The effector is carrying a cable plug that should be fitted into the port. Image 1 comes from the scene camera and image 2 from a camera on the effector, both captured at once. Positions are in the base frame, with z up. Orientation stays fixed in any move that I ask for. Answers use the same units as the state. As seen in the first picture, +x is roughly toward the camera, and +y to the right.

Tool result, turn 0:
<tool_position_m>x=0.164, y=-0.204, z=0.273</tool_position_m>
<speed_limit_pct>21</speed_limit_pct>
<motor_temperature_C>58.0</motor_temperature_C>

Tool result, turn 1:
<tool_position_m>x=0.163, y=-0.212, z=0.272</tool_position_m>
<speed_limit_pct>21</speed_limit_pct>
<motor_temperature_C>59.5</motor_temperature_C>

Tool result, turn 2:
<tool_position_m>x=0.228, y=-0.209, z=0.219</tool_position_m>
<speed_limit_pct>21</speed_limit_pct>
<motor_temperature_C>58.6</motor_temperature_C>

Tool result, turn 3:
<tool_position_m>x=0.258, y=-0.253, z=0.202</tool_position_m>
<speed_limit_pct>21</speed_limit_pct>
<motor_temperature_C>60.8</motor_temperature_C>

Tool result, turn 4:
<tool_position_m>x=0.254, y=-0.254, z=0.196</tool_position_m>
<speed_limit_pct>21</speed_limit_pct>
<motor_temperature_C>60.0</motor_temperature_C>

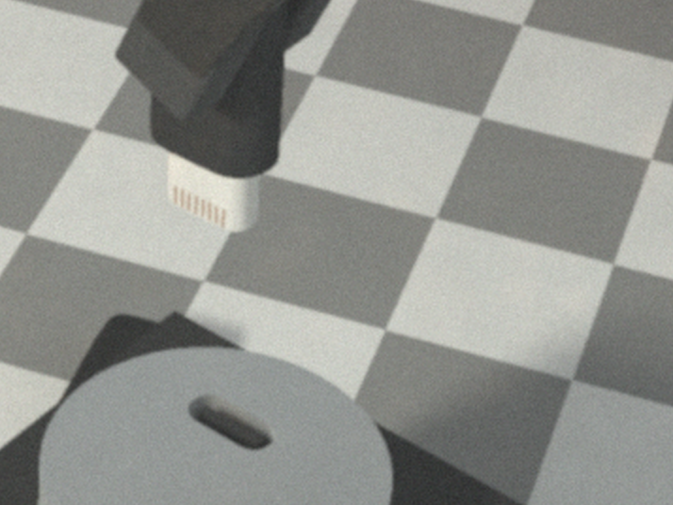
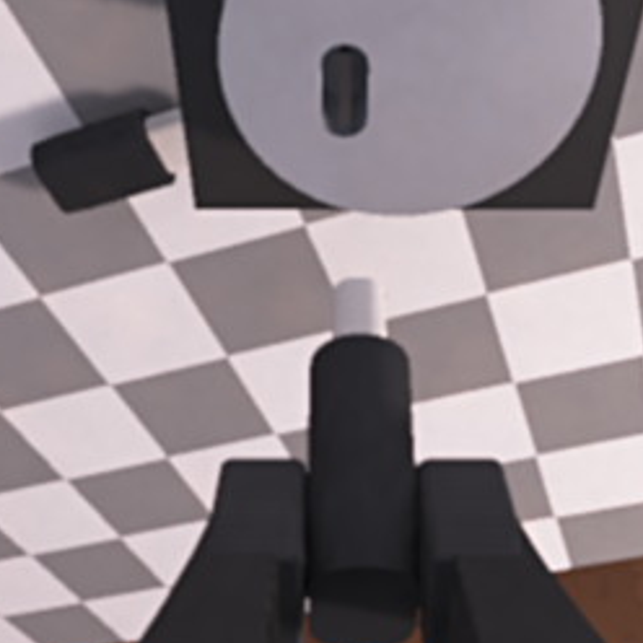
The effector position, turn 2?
x=0.228, y=-0.209, z=0.219
